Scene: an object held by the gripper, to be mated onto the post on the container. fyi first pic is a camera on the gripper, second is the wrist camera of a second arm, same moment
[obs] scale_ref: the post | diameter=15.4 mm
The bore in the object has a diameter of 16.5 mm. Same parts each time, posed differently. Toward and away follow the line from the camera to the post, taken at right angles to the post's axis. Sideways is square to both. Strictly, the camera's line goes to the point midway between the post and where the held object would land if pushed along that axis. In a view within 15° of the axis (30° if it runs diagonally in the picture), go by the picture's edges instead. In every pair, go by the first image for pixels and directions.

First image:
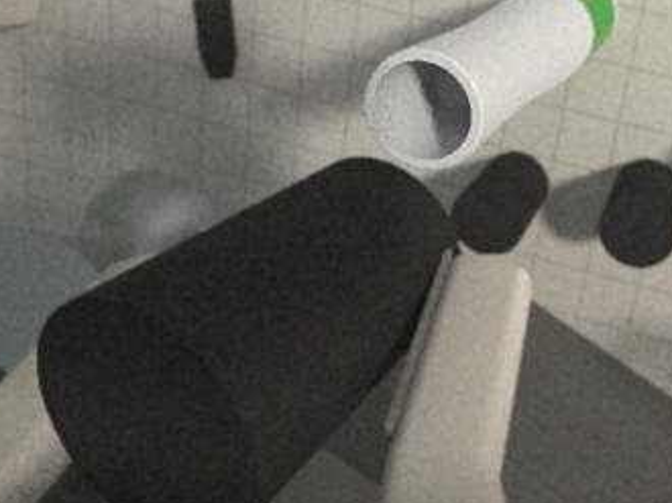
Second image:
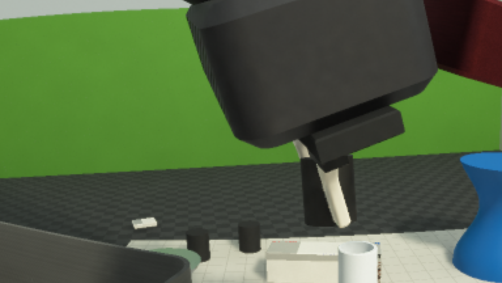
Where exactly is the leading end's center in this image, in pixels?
[381, 242]

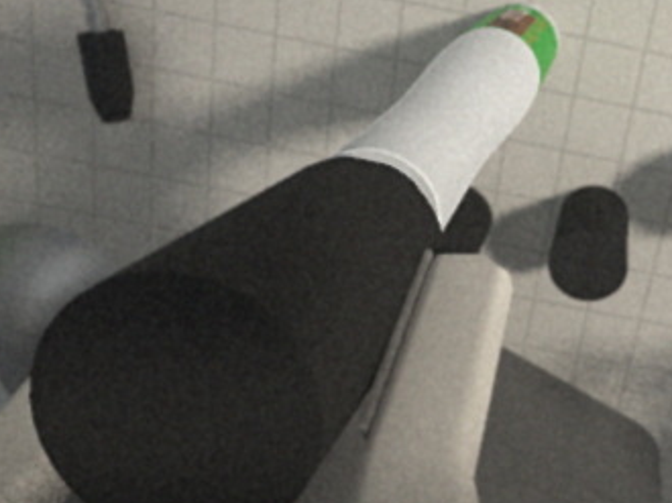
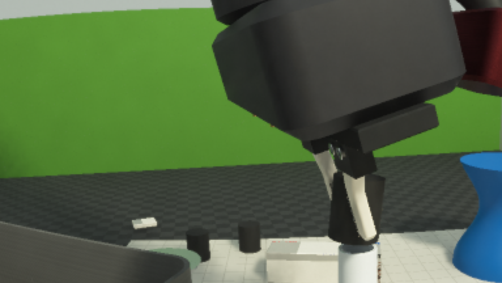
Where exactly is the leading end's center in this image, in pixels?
[354, 245]

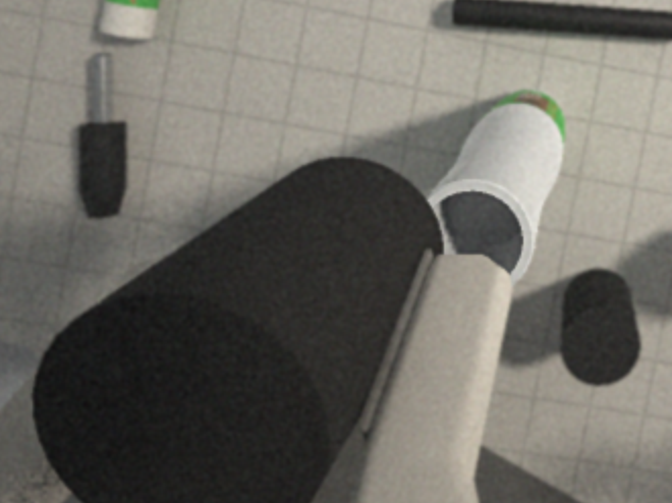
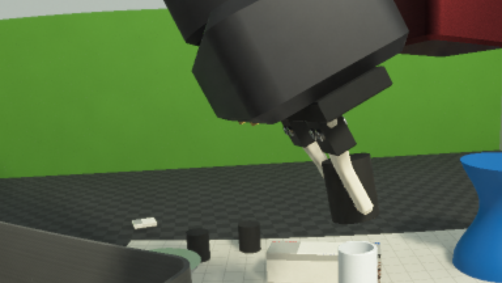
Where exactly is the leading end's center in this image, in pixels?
[352, 243]

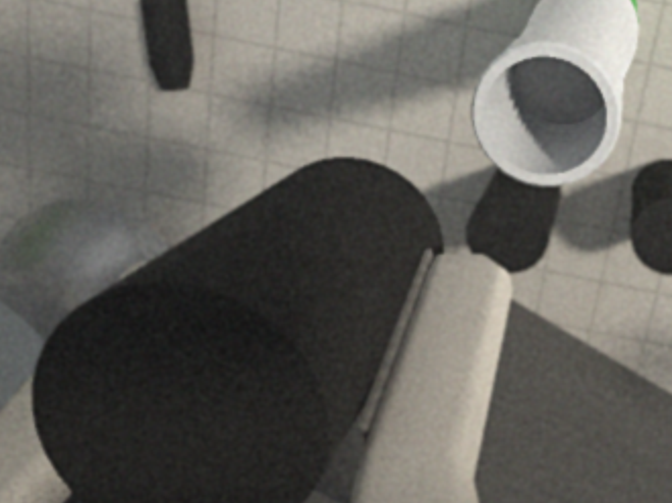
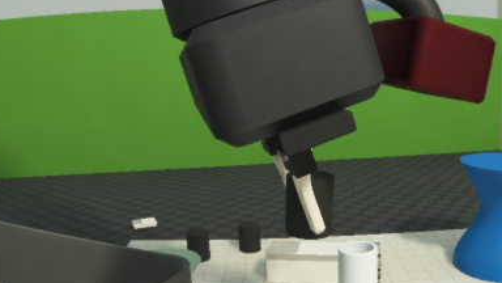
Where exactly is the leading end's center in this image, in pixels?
[352, 244]
